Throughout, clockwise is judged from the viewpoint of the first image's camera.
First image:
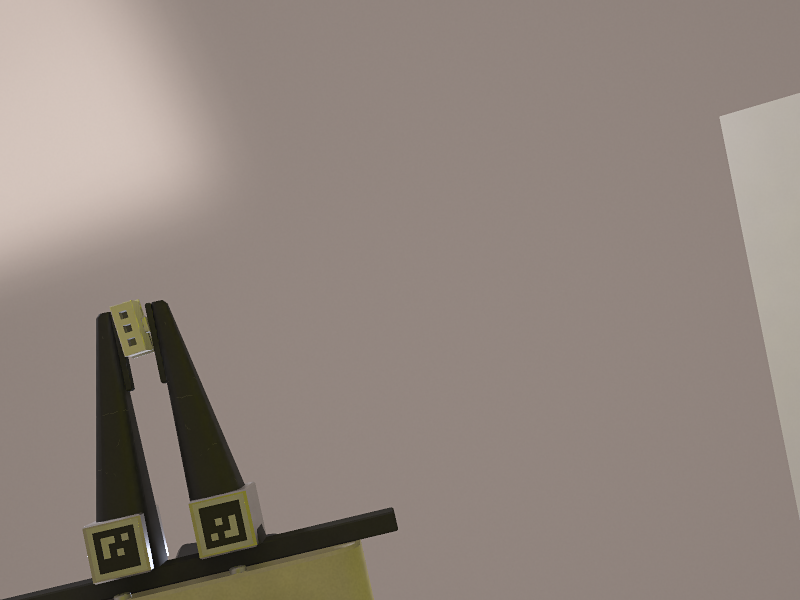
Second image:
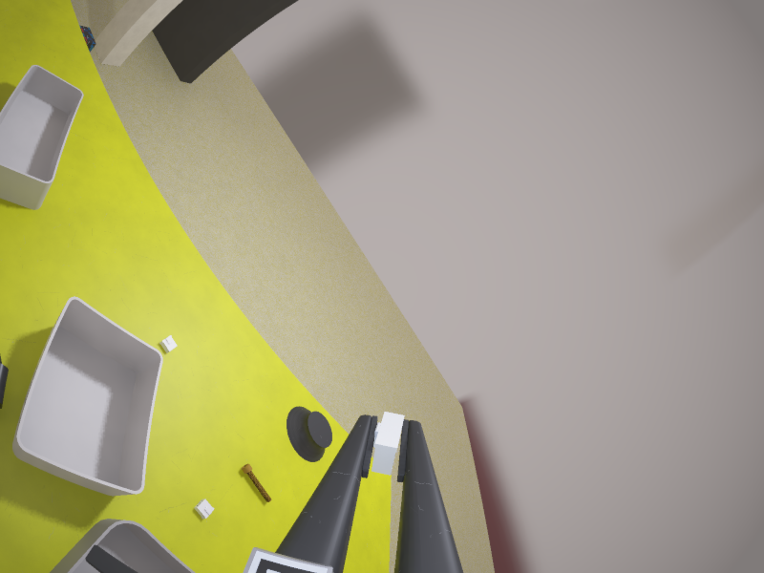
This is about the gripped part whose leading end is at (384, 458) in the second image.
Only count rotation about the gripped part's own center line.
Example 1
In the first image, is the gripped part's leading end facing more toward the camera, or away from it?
toward
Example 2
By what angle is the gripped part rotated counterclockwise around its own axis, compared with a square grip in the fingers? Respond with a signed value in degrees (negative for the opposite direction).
5
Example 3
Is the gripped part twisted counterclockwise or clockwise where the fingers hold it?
counterclockwise
